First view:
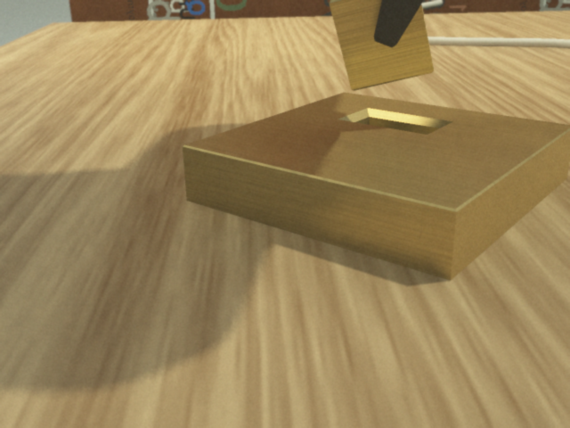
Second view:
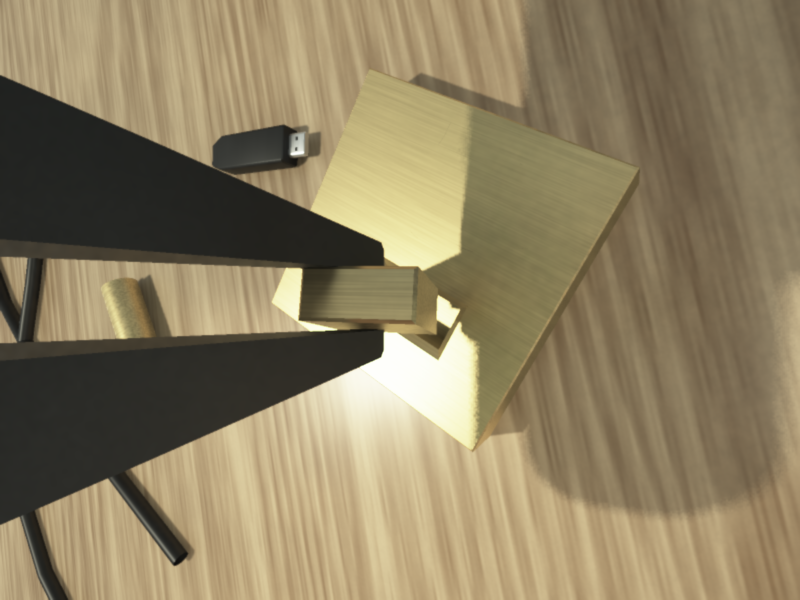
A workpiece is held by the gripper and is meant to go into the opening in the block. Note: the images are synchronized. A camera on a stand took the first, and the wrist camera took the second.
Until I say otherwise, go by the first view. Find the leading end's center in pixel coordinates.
(392, 76)

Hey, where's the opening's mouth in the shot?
(395, 120)

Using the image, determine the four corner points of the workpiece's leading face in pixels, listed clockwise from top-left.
(355, 79), (430, 61), (431, 73), (354, 90)

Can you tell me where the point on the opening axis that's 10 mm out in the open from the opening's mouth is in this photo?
(396, 86)

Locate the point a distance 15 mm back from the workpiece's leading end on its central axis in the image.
(381, 25)

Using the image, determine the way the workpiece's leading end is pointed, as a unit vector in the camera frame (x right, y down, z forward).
[0.28, 0.84, 0.47]

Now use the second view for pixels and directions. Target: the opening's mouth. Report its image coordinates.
(408, 306)

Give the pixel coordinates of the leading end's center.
(390, 310)

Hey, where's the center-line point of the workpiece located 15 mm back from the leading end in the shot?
(372, 302)

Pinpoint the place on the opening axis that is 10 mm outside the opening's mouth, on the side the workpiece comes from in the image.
(391, 306)

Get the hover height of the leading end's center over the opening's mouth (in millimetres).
13

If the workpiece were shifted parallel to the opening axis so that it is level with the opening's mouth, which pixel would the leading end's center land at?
(413, 309)

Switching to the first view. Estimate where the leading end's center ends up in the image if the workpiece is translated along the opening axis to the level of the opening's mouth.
(390, 119)

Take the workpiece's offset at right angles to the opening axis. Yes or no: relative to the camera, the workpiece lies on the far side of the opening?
Yes

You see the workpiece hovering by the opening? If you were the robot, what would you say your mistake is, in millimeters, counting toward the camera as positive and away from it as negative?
-1 mm

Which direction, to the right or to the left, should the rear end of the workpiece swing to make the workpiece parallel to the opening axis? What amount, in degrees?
14° right

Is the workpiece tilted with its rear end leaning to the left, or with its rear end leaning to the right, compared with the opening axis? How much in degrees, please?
14° left

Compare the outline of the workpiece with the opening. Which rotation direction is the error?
Counterclockwise

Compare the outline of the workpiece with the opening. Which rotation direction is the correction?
Clockwise

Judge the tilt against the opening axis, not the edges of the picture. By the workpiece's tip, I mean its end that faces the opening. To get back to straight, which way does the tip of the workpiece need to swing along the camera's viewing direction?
Toward the camera

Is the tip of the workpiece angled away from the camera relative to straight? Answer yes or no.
yes

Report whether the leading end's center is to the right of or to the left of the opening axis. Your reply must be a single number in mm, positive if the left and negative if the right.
1

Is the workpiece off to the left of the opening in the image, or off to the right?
It's off to the left.

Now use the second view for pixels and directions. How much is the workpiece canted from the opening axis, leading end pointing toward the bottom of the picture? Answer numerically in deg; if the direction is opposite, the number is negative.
8

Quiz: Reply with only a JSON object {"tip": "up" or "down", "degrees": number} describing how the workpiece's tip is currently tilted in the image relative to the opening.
{"tip": "down", "degrees": 8}
